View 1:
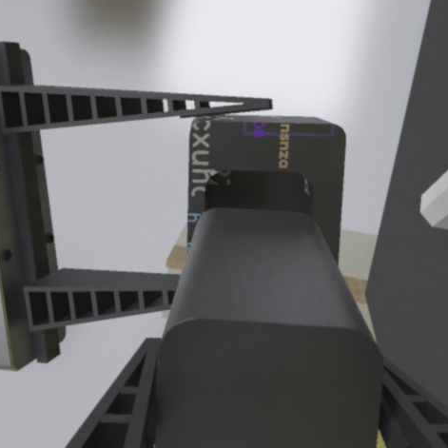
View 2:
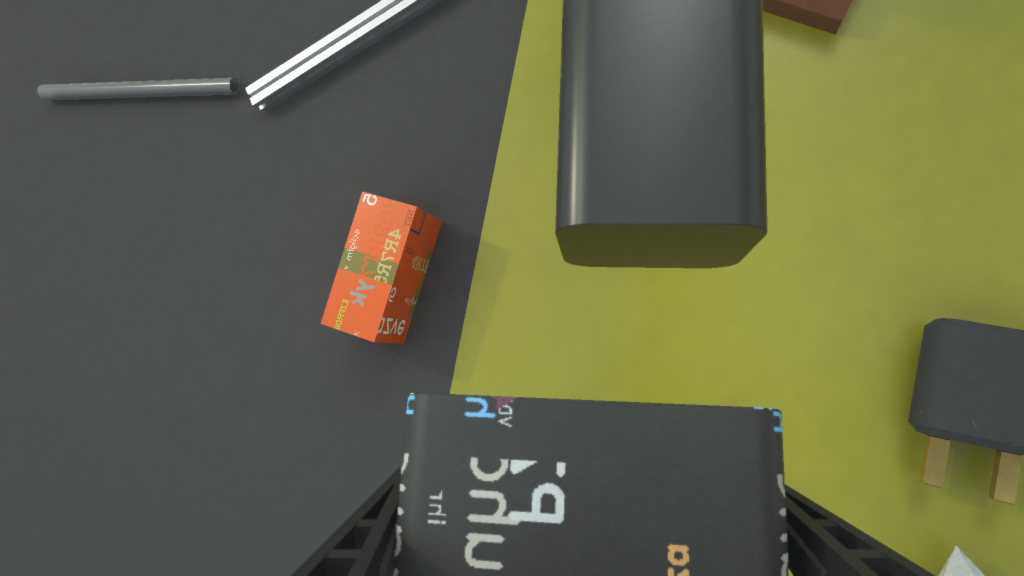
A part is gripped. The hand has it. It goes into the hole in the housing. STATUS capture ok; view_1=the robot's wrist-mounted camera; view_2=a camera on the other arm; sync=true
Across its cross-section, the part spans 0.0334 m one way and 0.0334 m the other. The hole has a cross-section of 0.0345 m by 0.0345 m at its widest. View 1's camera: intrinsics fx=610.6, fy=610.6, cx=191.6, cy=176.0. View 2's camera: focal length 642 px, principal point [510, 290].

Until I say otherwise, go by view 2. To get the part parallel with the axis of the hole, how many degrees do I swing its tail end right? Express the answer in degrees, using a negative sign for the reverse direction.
0
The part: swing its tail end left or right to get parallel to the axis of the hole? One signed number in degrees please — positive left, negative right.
0
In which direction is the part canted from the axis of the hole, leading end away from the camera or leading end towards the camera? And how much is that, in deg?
away, 4°
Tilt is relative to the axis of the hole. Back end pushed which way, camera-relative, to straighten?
Away from the camera.
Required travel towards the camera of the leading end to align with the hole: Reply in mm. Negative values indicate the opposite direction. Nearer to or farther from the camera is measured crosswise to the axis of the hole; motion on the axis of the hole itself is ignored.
-3
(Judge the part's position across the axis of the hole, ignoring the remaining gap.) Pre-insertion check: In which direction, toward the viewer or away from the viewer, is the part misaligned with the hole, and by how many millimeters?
Toward the viewer, 3 mm
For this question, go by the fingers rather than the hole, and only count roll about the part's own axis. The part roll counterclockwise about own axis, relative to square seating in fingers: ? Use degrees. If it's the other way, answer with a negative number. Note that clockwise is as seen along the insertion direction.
-1
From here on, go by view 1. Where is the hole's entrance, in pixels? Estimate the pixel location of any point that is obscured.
[258, 224]
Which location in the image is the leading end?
[255, 269]
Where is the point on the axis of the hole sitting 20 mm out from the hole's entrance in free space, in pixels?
[264, 241]
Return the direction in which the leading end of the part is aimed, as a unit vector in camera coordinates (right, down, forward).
[0.08, -0.16, 0.98]
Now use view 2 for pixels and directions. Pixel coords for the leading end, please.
[653, 249]
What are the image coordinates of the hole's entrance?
[619, 409]
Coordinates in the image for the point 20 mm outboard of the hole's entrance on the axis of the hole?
[620, 297]
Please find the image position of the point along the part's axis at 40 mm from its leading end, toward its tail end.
[655, 40]
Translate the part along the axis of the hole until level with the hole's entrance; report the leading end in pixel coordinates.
[653, 410]
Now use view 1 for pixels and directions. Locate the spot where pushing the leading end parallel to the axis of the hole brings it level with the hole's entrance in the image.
[247, 241]
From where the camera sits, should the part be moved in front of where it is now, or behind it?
in front
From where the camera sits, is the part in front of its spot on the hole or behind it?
behind
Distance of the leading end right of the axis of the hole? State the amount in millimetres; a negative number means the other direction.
-5
